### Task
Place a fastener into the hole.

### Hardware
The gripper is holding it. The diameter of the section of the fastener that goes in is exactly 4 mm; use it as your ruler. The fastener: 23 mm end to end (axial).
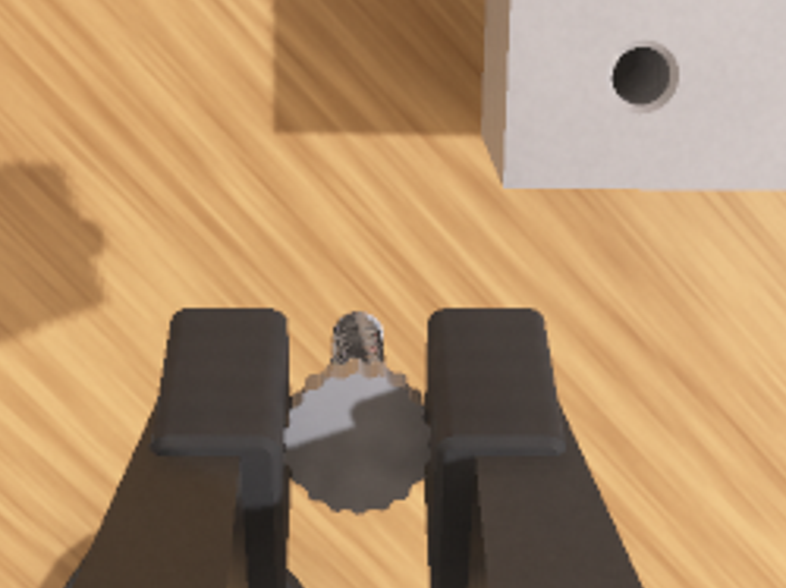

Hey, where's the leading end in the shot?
[357, 334]
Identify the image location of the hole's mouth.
[642, 77]
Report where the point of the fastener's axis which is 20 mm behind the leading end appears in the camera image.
[357, 426]
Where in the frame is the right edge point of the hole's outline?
[671, 77]
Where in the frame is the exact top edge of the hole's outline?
[644, 47]
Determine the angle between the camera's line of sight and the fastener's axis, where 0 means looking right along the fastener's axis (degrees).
17°
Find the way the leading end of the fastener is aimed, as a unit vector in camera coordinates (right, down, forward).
[0.00, -0.32, 0.95]
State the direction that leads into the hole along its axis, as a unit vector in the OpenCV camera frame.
[0.00, -0.32, 0.95]
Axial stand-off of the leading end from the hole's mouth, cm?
Hard to tell from nearly end-on: about 0.10 to 1.50 cm. A side view would settle it.
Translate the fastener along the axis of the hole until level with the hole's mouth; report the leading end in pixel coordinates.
[357, 308]
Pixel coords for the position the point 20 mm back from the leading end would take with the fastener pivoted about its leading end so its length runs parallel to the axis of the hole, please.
[357, 426]
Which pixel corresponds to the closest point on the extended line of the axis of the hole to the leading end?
[658, 91]
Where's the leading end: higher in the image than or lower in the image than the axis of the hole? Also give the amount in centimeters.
lower, 1.88 cm
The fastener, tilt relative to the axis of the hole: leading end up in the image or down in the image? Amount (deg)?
0°
